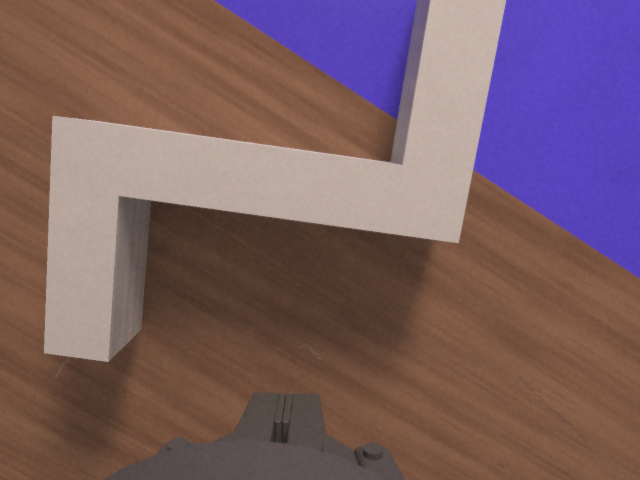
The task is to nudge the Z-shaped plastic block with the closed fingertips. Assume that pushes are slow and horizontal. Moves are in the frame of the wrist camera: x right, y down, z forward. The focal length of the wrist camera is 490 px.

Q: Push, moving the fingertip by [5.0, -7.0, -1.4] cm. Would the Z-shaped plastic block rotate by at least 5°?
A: Yes

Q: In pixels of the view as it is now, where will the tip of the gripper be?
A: [472, 174]

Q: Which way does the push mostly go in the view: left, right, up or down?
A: up

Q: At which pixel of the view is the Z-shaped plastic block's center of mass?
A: [265, 177]
